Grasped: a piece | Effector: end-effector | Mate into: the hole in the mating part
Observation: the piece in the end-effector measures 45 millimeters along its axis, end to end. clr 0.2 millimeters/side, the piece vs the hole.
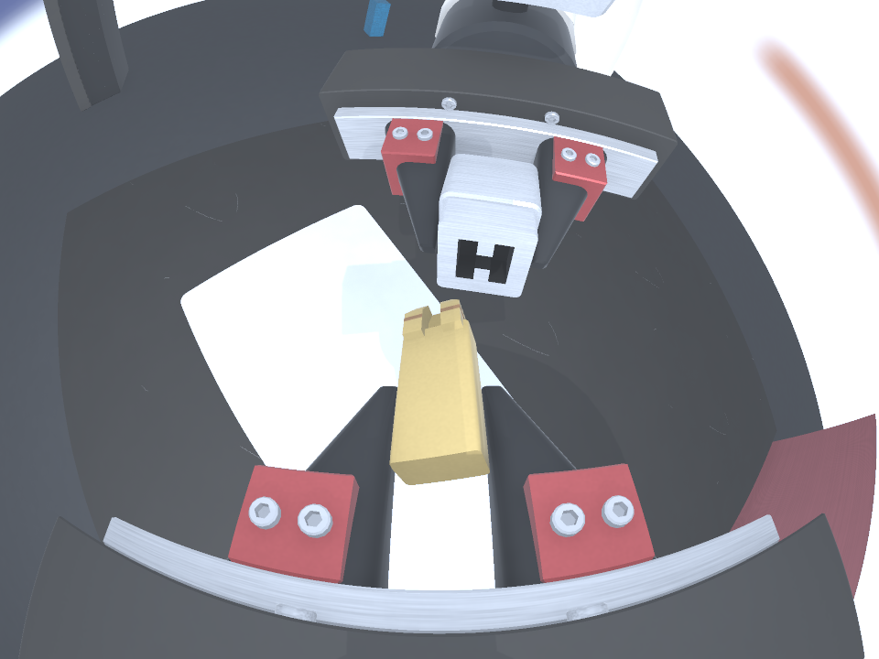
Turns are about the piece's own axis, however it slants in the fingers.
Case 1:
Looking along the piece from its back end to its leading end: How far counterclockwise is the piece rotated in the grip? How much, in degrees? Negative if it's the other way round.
17.2
